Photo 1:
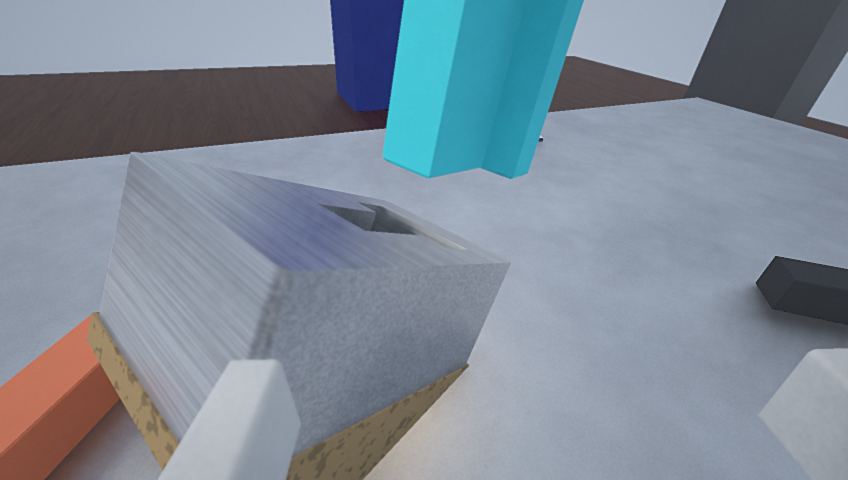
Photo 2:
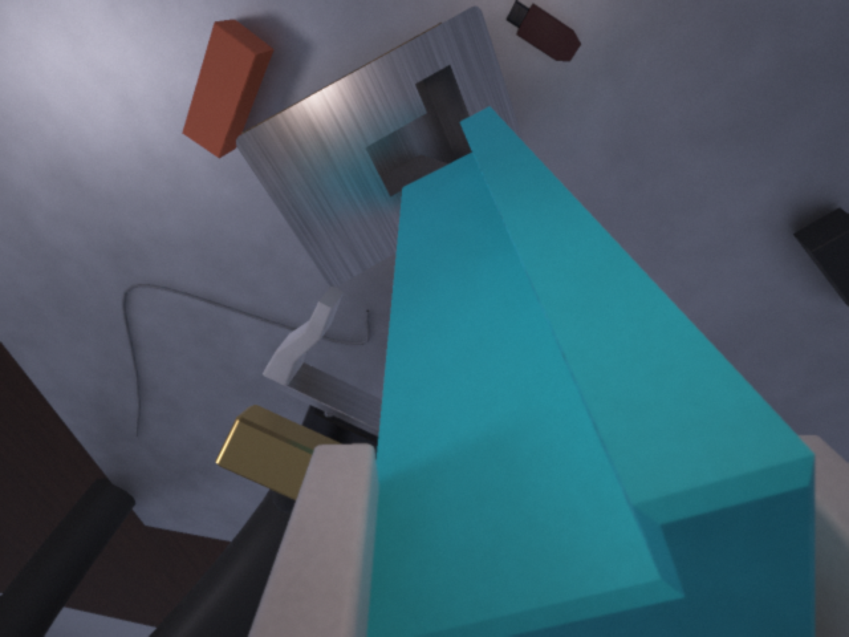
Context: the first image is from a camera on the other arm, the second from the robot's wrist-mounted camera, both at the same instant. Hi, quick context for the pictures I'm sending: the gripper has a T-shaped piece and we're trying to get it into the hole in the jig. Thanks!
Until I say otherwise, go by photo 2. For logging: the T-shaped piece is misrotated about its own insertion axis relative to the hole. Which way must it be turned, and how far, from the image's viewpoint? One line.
clockwise 2 degrees
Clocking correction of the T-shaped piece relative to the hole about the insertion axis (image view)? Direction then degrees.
CW 2 deg
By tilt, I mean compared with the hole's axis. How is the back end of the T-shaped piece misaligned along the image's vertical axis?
Tilted down
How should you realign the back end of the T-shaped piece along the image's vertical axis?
Tilt it up
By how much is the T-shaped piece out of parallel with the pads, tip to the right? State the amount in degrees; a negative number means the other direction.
0
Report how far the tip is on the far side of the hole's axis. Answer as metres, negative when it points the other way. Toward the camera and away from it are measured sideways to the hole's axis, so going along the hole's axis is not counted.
+0.010
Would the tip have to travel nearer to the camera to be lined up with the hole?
Yes
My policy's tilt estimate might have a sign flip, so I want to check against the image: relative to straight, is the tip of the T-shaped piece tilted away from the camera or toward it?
The tip is tilted away from the camera.
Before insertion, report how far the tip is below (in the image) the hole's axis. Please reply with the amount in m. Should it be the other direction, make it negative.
+0.009
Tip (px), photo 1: (444, 163)
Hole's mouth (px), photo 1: (386, 222)
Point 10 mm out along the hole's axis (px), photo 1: (396, 194)
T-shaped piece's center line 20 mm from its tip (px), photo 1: (459, 96)
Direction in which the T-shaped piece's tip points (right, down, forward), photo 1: [-0.18, 0.87, 0.46]
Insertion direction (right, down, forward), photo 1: [-0.35, 0.91, 0.22]
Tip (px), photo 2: (459, 183)
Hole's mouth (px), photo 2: (424, 146)
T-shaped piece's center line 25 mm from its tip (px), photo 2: (466, 206)
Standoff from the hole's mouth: 0.025 m
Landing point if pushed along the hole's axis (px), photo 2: (439, 174)
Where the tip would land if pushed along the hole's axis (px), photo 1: (416, 237)
